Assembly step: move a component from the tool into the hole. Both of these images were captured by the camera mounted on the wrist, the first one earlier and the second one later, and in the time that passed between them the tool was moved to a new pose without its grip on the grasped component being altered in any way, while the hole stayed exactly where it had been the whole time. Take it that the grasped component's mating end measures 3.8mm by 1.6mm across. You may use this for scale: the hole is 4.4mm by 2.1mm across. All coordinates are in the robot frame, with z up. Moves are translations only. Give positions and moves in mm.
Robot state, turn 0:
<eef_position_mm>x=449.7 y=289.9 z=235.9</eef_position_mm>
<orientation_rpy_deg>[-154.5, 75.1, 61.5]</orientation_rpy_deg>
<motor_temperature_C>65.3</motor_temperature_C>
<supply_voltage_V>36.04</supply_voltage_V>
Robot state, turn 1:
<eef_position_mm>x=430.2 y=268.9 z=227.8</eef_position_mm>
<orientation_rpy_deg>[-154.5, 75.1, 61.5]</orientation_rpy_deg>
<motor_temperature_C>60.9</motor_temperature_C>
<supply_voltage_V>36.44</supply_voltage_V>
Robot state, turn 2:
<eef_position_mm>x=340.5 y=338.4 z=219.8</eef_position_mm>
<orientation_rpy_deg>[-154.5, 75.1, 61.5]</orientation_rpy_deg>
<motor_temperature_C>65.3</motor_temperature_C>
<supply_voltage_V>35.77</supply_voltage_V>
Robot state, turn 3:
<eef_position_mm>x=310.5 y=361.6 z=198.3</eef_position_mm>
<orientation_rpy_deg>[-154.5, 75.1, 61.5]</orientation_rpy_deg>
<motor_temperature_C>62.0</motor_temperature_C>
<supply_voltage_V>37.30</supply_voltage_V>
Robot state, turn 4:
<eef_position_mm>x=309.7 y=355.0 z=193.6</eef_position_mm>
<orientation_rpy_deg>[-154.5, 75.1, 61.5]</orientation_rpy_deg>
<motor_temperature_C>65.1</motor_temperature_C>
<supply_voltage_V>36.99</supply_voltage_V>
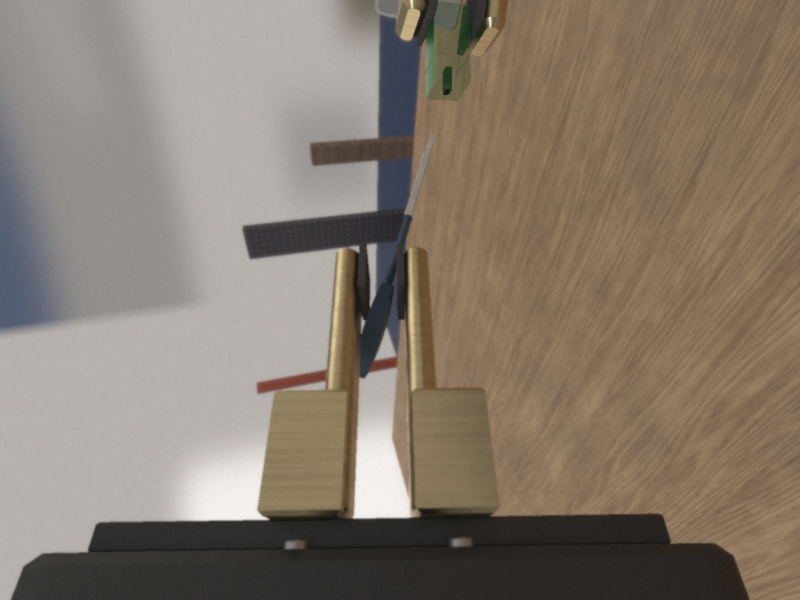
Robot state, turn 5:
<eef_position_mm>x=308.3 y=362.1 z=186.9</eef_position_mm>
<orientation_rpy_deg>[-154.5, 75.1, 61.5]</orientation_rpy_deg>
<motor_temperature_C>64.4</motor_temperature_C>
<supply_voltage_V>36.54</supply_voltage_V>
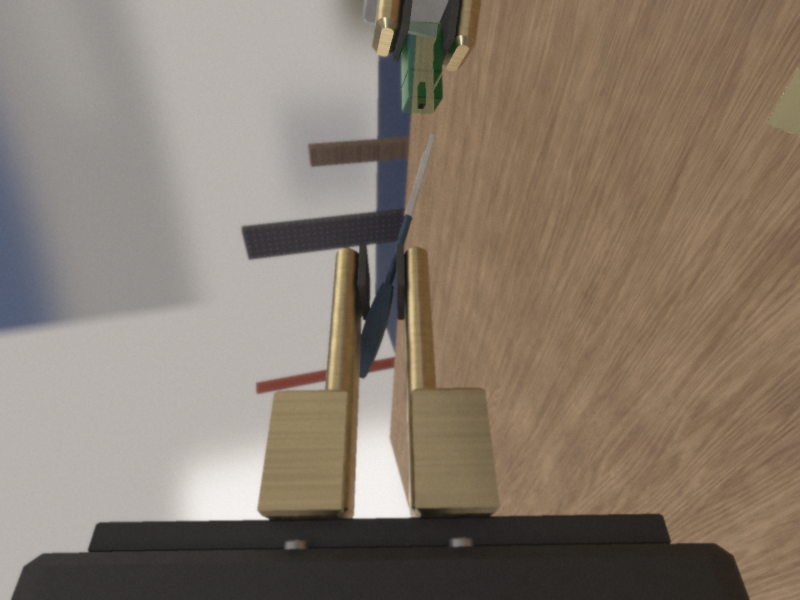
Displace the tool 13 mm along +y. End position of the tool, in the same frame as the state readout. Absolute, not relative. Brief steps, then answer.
Now at x=308.3 y=362.1 z=186.9
Move by x=0.0 y=13.0 z=0.0
x: 308.3 + 0.0 = 308.3
y: 362.1 + 13.0 = 375.1
z: 186.9 + 0.0 = 186.9
So: x=308.3 y=375.1 z=186.9
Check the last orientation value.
[-154.5, 75.1, 61.5]
